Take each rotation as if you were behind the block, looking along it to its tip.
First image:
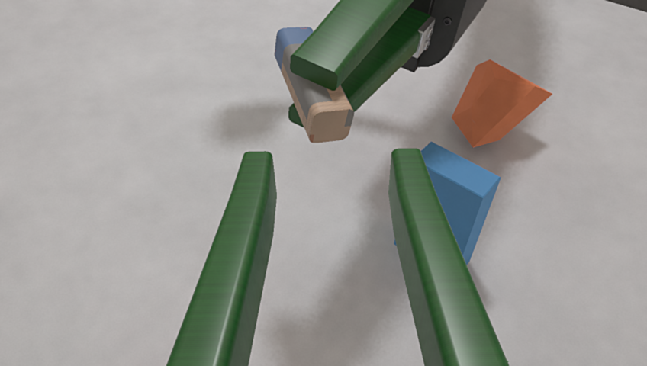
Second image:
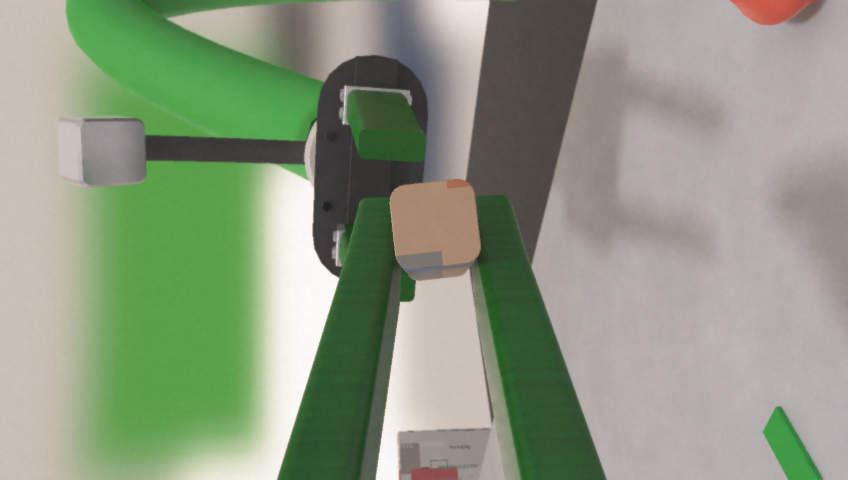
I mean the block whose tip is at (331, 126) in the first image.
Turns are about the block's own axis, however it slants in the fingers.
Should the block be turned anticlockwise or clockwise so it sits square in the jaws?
Clockwise
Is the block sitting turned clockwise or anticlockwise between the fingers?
Anticlockwise
